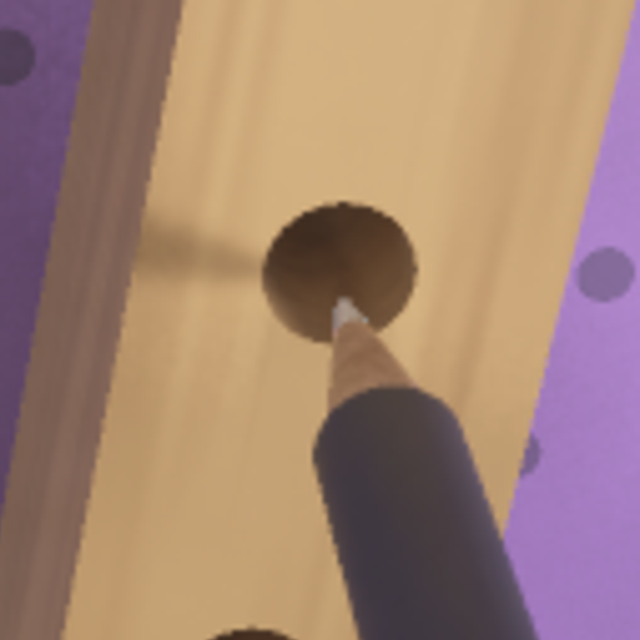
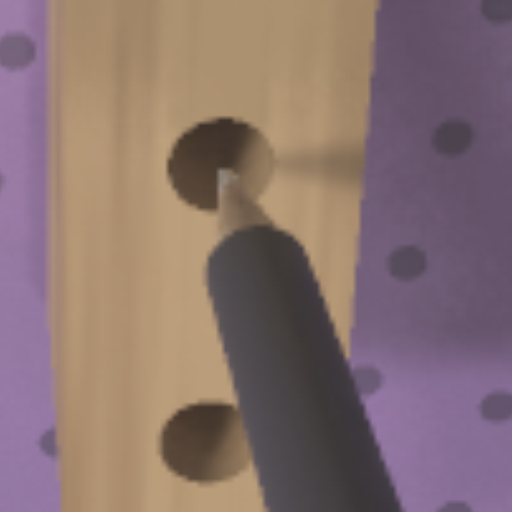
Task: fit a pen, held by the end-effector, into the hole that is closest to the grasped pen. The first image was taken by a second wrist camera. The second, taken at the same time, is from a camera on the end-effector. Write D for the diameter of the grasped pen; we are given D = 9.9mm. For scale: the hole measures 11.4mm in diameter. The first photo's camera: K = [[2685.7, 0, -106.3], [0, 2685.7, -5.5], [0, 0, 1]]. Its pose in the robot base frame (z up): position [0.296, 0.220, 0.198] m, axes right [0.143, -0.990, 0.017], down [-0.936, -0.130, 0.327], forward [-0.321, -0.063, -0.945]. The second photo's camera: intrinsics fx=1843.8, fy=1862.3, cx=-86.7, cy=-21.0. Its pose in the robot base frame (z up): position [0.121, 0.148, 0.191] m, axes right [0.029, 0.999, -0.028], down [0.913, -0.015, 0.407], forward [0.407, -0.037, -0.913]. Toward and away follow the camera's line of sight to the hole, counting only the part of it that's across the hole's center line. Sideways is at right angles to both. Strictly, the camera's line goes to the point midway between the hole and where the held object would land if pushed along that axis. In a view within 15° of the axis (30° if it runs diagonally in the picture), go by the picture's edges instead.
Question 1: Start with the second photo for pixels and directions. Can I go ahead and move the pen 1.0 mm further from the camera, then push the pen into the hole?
No. Tilt the pen's back end 2° further from the camera, pivoting on its leading end. Then make that move, and push it straight in.
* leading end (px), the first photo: (343, 304)
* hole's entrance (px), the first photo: (339, 274)
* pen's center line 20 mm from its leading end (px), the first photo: (388, 450)
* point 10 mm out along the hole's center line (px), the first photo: (364, 335)
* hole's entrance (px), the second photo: (221, 166)
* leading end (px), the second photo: (225, 172)
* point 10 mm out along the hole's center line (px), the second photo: (233, 216)
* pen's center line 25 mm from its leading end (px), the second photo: (266, 299)
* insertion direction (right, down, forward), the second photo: [0.03, -0.41, 0.91]
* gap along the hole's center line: 3.0 mm
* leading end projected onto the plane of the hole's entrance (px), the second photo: (222, 157)
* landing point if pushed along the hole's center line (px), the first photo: (336, 286)
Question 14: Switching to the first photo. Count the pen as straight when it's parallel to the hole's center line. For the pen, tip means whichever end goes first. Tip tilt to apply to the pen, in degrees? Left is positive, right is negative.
+2°
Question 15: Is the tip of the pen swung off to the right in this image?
Yes.
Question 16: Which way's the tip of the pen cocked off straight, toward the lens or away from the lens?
Toward
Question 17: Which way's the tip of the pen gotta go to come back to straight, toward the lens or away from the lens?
Away
